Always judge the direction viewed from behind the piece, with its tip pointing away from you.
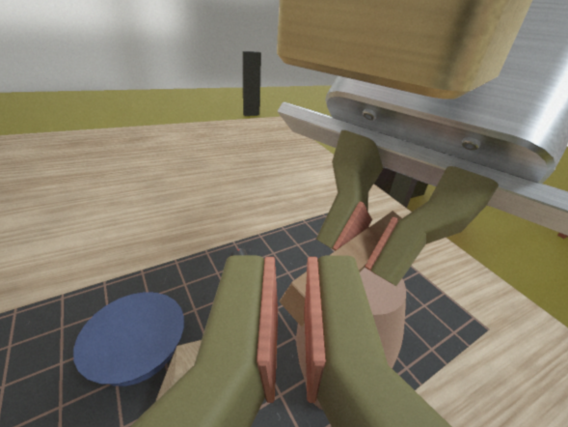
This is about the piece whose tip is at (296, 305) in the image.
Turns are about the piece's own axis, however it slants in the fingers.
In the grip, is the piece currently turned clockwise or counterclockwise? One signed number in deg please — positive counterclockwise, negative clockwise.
16
